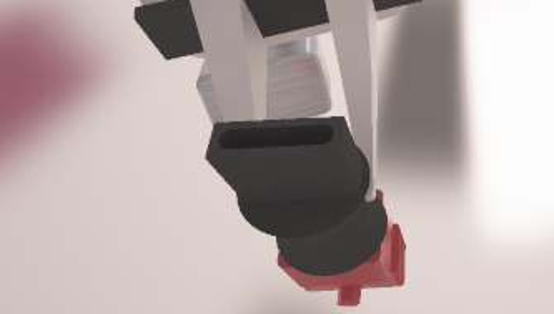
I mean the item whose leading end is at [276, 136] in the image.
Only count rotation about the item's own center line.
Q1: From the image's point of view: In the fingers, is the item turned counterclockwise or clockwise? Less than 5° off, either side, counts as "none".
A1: Clockwise
